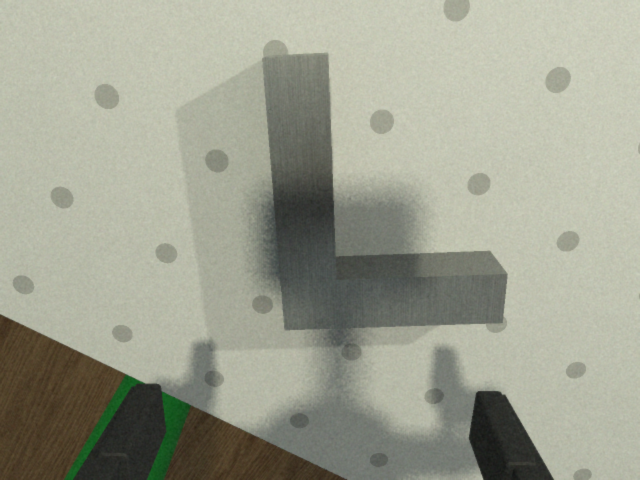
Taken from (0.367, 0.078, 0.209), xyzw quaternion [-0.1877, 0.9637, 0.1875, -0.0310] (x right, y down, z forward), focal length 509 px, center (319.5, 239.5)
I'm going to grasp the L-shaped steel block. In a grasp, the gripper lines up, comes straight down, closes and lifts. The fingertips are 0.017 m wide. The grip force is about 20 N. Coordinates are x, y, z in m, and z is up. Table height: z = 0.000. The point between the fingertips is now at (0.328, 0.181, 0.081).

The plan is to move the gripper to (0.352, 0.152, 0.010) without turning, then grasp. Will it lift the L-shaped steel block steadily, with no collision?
Yes.

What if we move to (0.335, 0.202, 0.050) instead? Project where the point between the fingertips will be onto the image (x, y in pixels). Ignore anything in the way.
(282, 391)

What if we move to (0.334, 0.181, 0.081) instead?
(300, 406)
